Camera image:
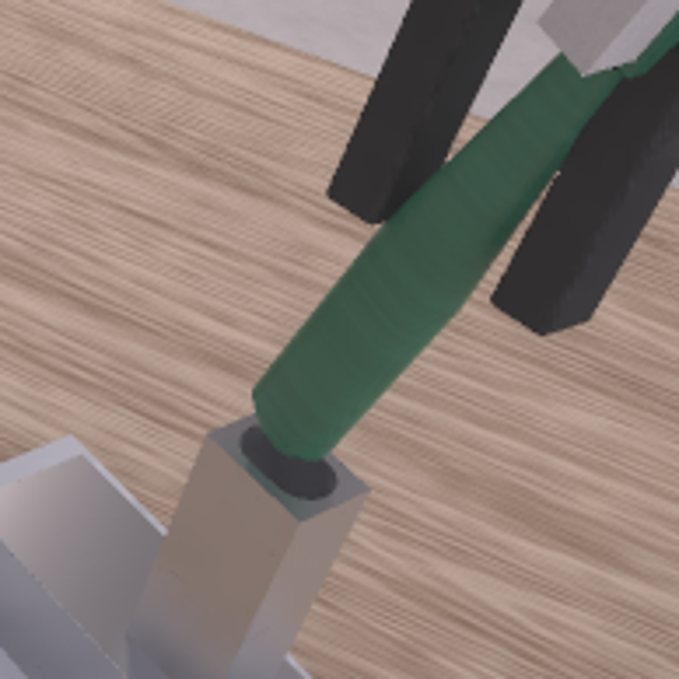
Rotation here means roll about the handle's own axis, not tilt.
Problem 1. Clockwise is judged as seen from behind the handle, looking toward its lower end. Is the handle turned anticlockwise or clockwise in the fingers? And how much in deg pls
clockwise, 5°
